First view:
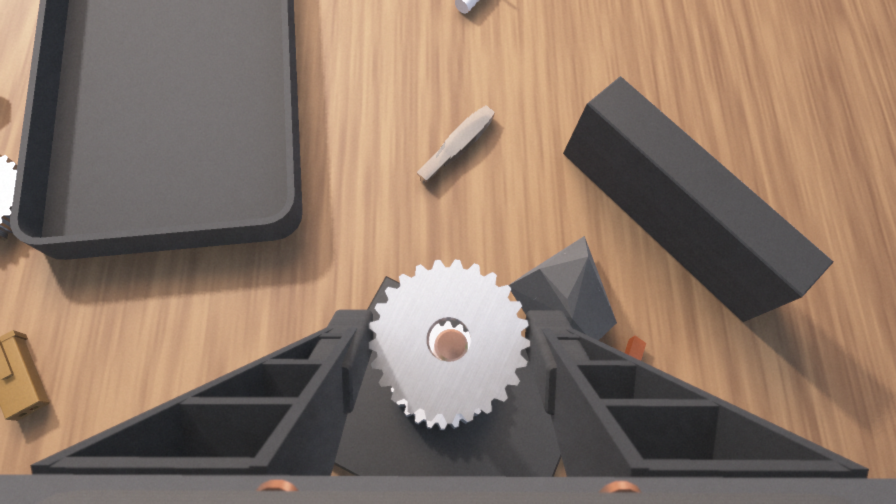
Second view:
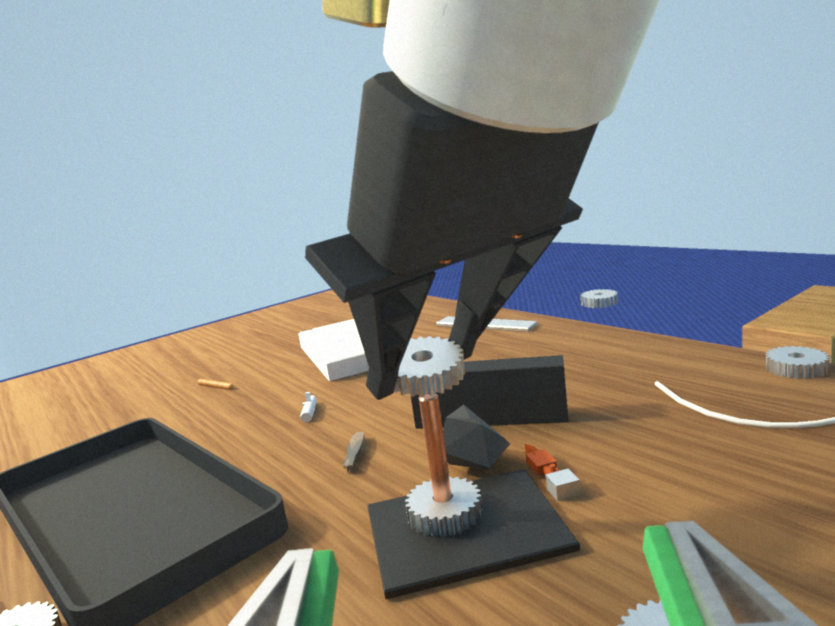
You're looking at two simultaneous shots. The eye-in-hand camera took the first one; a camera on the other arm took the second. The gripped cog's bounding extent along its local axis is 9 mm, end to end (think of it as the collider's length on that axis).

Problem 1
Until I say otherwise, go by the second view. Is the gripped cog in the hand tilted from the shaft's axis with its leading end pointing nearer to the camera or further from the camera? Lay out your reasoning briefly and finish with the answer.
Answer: Leading end at (424, 374)
10 mm back along its center line: (422, 354)
If it were straight, that would be at (421, 353)
The difference has a component of 1.4 px nearer to the camera
At about 0.74 px/mm, that's 1.4 / 0.74 = 1.9 mm
Its top leans asin(1.9 / 10) = 11° that way, so its leading end points further from the camera
=> Further
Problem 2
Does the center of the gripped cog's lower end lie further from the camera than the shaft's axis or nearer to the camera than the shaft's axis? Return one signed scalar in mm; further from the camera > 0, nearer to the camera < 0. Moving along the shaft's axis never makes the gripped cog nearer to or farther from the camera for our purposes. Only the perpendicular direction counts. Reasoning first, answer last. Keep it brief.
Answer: Leading end at (424, 374), shaft at (428, 395)
Gap along the axis ≈ 10.8 mm
Pushed straight on, it lands at (427, 396)
Its miss has a component of 1.2 px nearer to the camera
Scale that way ≈ 0.87 px/mm
Offset = 1.2 / 0.87 = 1.4 mm
=> -1.4
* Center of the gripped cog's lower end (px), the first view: (449, 340)
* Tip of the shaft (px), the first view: (451, 345)
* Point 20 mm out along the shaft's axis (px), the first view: (456, 328)
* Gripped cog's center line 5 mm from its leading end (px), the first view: (449, 340)
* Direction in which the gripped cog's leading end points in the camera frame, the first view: [0.04, 0.18, 0.98]
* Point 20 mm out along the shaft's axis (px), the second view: (422, 353)
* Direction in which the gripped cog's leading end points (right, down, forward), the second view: [0.11, 0.90, 0.42]
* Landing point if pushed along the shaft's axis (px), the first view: (447, 348)
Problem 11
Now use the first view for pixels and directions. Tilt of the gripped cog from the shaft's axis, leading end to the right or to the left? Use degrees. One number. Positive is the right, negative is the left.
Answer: 5
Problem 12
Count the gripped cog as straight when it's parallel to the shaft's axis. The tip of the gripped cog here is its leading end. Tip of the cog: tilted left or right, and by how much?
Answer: Right by 5°
